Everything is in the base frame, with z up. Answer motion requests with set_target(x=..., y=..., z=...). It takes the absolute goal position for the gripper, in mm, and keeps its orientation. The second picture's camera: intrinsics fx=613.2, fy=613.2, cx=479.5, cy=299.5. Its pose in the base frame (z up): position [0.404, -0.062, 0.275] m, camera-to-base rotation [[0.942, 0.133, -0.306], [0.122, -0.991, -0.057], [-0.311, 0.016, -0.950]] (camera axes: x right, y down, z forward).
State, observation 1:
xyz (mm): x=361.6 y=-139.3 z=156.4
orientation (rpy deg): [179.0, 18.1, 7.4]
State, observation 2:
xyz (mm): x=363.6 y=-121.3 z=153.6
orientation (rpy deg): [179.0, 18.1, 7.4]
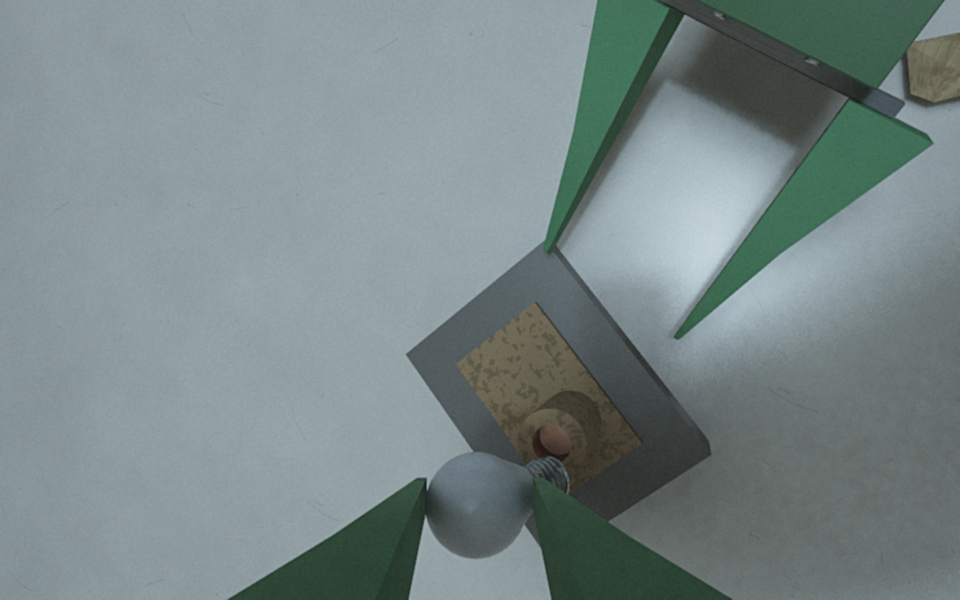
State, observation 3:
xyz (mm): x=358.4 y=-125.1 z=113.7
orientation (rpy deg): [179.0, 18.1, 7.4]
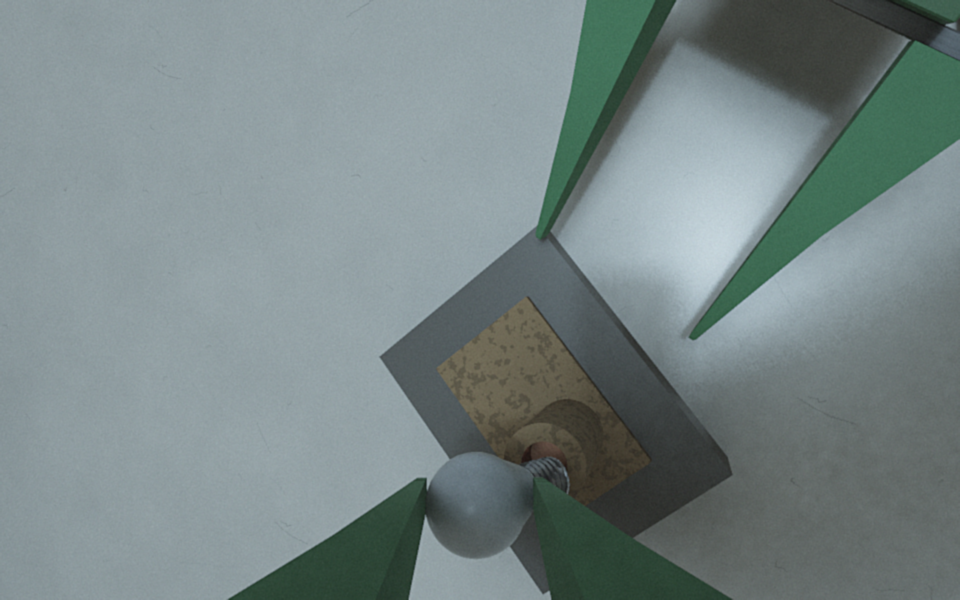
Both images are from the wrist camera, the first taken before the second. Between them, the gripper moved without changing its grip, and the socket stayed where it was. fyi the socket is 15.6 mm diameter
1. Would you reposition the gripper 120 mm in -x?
set_target(x=238.4, y=-125.1, z=113.7)
